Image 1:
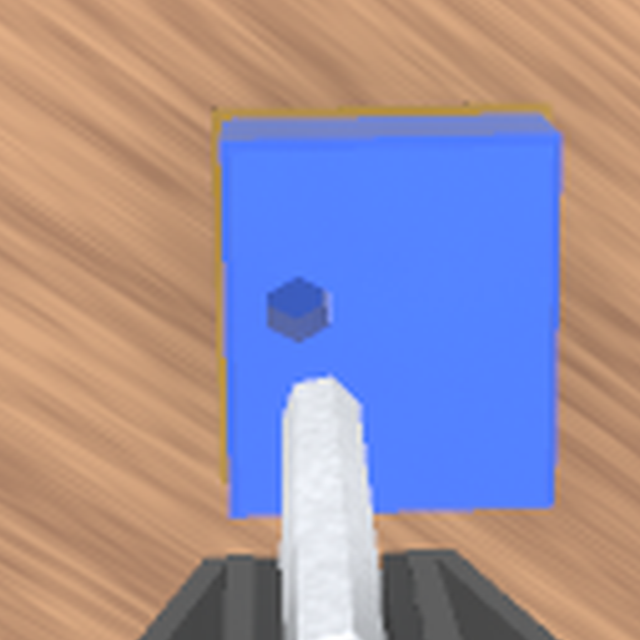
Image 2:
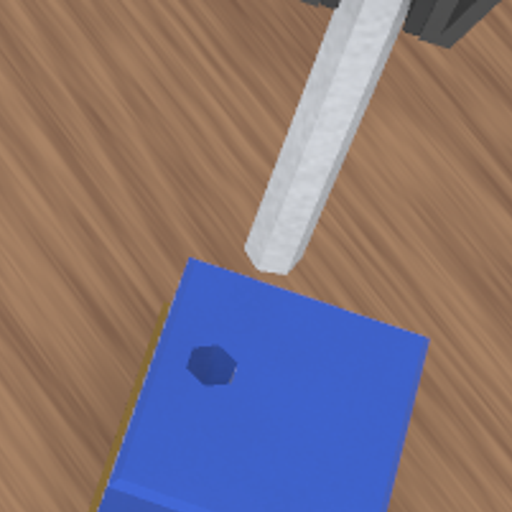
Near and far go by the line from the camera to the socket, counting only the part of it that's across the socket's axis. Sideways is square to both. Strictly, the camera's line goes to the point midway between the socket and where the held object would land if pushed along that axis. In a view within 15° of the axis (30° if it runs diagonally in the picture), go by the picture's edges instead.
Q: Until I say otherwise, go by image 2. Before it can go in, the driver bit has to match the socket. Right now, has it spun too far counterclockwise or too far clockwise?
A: clockwise
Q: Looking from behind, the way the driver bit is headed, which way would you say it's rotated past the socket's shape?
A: Clockwise.
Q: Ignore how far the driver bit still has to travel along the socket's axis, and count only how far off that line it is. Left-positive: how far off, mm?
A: -1.4 mm
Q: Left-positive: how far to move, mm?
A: 1.4 mm
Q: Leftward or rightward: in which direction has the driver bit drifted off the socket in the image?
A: Rightward
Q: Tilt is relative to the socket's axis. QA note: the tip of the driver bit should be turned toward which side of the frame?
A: Left
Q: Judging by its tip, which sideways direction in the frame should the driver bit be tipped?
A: Left
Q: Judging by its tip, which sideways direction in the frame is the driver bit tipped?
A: Right
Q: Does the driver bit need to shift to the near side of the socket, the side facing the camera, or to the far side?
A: far
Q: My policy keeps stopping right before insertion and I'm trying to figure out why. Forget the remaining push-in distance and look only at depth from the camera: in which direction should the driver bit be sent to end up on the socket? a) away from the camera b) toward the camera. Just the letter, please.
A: a
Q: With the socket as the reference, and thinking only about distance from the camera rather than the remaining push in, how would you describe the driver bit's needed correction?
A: Further from the camera
